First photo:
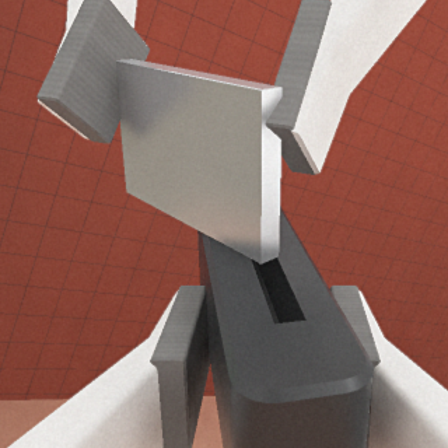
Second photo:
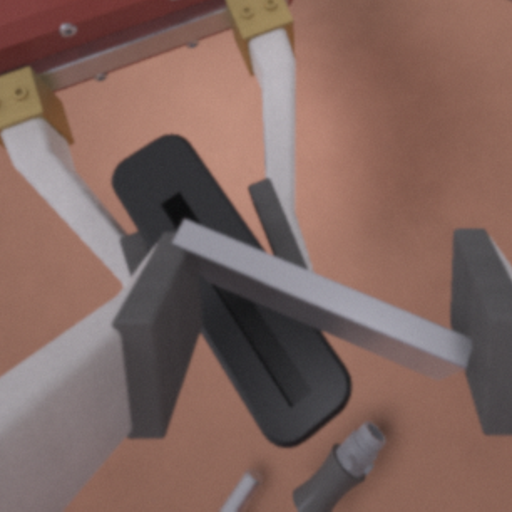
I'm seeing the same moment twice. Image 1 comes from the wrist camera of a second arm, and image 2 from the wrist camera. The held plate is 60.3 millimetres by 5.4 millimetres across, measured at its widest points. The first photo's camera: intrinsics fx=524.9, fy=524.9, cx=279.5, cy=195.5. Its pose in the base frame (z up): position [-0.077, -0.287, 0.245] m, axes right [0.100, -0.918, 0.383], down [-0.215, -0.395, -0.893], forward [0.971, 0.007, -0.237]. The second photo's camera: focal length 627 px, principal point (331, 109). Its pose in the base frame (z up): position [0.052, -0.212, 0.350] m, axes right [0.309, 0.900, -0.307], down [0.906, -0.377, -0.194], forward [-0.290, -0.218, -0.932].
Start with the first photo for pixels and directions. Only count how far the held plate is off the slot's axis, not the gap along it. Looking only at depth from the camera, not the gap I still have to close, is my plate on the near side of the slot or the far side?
It's on the far side.

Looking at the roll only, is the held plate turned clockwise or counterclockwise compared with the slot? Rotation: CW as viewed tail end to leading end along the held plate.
Counterclockwise

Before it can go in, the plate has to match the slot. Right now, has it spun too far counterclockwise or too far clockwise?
counterclockwise

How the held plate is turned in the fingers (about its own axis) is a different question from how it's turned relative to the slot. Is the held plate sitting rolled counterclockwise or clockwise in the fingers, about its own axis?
Clockwise

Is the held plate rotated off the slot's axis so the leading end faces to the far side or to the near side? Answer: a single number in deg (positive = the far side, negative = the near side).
0

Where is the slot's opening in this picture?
(260, 248)

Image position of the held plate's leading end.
(192, 220)

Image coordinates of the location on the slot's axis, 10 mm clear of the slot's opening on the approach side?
(260, 209)

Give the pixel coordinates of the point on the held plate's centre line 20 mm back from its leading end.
(189, 147)

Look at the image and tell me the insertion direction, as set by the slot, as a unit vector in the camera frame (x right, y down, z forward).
[-0.02, 0.93, 0.36]

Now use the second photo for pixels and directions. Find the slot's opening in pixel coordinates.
(231, 291)

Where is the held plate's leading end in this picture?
(322, 318)

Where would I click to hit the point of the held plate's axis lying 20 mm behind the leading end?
(320, 305)

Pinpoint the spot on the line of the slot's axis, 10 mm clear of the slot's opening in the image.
(224, 283)

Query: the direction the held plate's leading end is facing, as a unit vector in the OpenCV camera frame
[0.01, 0.44, 0.90]

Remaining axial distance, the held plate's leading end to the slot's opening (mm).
0 mm

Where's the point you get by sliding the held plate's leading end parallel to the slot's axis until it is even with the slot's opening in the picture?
(322, 318)

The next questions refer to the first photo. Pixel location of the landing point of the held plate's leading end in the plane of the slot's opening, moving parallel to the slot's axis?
(192, 221)

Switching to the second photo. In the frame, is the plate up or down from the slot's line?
It's down from the line in the frame.
